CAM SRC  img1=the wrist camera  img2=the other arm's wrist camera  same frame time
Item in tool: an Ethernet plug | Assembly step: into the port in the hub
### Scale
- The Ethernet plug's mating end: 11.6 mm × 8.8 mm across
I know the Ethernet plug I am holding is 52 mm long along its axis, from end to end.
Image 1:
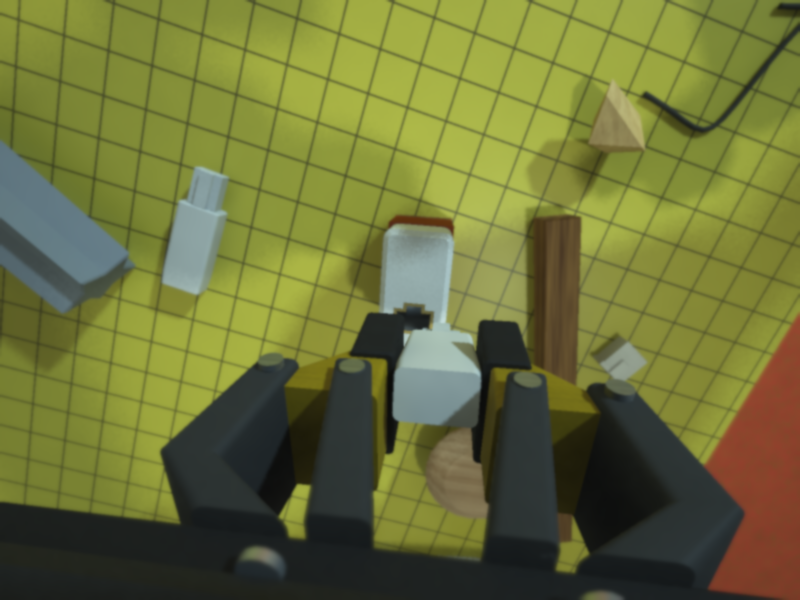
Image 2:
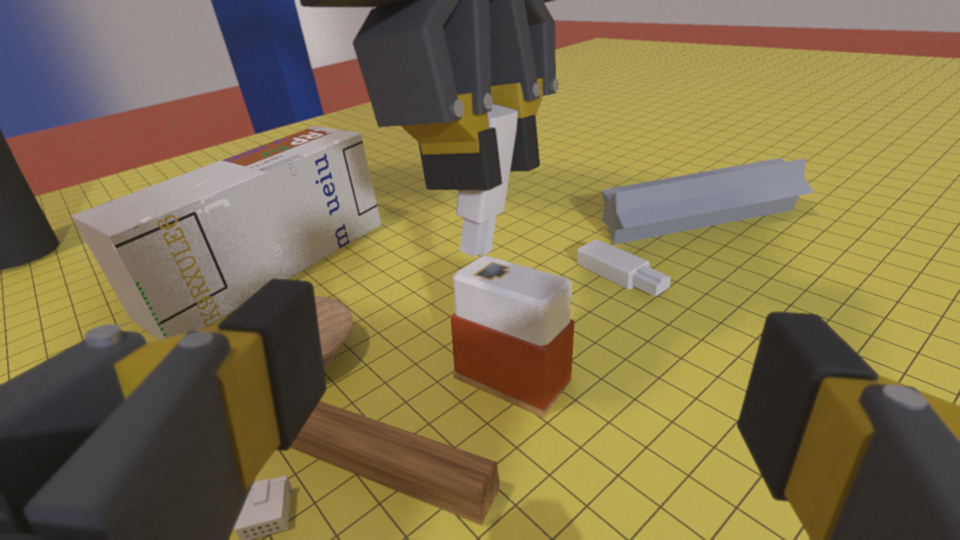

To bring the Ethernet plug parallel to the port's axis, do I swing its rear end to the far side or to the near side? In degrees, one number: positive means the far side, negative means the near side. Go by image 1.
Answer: 9
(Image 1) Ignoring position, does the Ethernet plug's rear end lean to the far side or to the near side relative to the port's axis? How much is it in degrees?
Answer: 9° to the near side
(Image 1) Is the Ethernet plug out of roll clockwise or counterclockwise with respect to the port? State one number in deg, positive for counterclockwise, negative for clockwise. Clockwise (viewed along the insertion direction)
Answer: 2
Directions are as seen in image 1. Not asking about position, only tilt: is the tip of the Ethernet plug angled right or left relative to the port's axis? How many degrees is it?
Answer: 2° right
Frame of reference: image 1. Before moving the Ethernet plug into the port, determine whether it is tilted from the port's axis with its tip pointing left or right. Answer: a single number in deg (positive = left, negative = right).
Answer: -2
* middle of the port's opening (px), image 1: (412, 321)
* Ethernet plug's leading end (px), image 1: (440, 339)
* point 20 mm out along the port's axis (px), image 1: (409, 343)
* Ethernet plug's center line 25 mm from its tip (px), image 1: (439, 360)
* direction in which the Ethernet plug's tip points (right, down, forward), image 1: [0.11, -0.12, 0.99]
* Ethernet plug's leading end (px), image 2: (475, 249)
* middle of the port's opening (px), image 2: (491, 270)
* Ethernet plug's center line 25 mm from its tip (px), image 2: (483, 187)
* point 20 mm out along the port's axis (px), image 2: (490, 225)
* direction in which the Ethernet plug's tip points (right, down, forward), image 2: [-0.11, 0.85, 0.51]
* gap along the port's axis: 14 mm
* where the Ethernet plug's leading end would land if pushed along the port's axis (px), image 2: (477, 280)
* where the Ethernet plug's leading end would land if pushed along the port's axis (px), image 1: (440, 325)
